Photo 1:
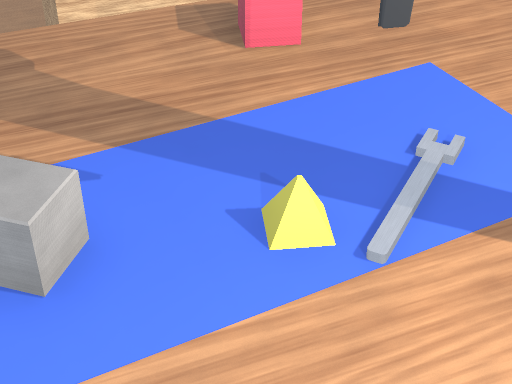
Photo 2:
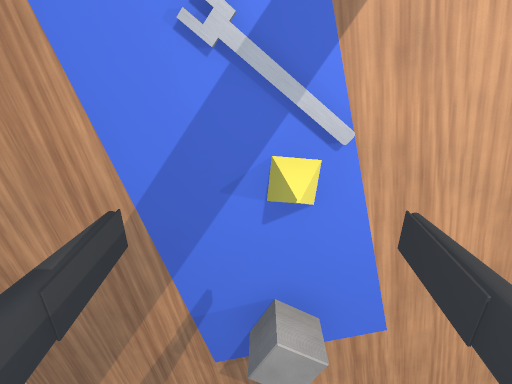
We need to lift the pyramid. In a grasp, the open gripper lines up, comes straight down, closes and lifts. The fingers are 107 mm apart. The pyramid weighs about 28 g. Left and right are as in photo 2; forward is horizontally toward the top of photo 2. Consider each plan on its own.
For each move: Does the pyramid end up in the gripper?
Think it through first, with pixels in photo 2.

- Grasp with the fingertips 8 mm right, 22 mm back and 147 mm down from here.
Open fingertips: (209, 162) and (332, 162)
Their height above the table: 9 mm
Way in: clear.
The fingers overlap it by 11 mm from their tips.
They meet a corner or a slope.
That's too steep for friction to hold.
Answer: No.

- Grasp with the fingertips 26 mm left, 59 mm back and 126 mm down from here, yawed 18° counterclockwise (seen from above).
Open fingertips: (174, 227) and (291, 193)
Their height above the table: 30 mm
Way in: a finger hits the pyramid at (296, 202).
Answer: No.
